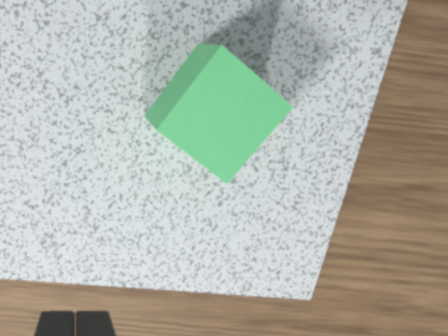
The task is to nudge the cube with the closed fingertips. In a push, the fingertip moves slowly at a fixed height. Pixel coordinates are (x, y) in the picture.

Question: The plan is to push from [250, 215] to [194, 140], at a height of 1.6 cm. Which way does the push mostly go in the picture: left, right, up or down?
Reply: up

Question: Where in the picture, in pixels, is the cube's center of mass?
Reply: [211, 111]

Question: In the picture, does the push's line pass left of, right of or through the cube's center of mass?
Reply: Left of it

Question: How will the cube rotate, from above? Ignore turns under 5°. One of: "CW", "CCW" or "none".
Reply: CW
